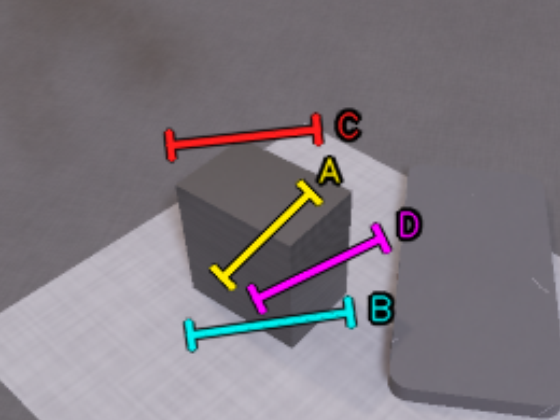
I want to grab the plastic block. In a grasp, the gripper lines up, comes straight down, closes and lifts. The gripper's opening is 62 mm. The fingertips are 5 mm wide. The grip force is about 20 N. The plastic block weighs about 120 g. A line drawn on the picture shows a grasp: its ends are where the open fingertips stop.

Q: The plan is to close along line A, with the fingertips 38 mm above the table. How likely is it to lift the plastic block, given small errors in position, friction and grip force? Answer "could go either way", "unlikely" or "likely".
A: likely
